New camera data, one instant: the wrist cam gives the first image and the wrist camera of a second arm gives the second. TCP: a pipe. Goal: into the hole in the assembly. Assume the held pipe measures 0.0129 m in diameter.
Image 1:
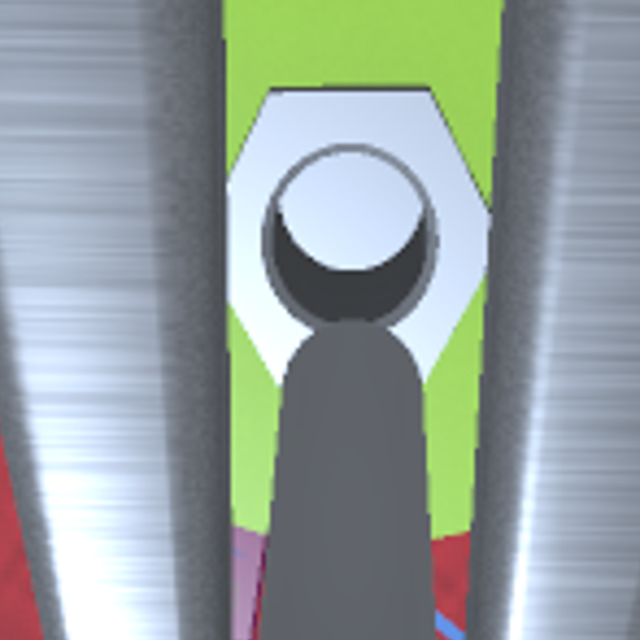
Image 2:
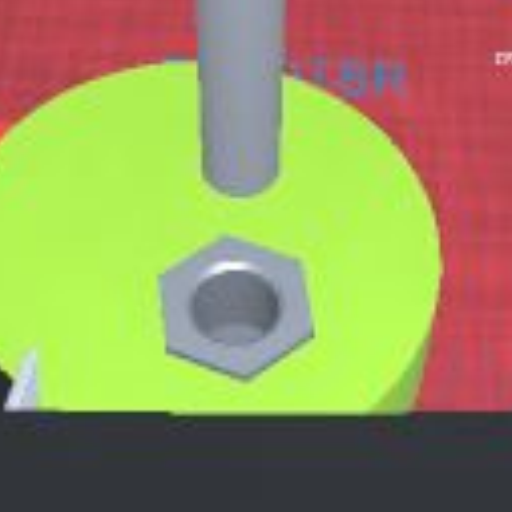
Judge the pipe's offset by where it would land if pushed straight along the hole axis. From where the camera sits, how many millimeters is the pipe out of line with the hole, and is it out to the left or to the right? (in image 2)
1 mm, to the right

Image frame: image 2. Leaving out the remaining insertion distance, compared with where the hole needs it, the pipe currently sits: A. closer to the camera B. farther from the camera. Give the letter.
A
